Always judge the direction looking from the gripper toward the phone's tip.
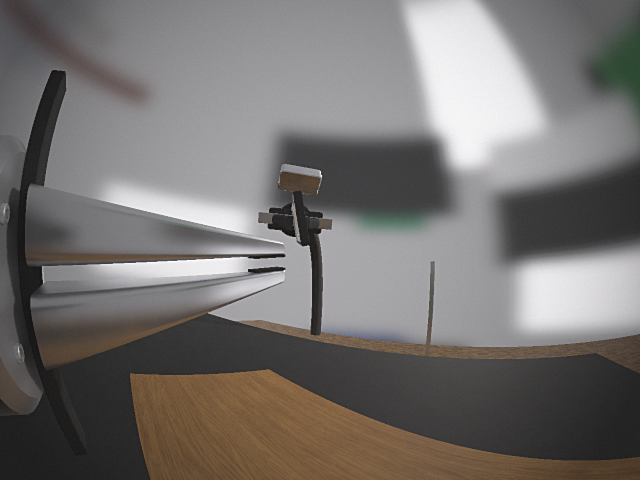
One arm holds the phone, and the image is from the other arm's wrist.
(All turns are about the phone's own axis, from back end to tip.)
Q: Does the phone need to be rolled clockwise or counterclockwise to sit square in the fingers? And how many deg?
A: Counterclockwise, 15 degrees
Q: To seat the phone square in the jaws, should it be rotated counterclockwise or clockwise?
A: Counterclockwise
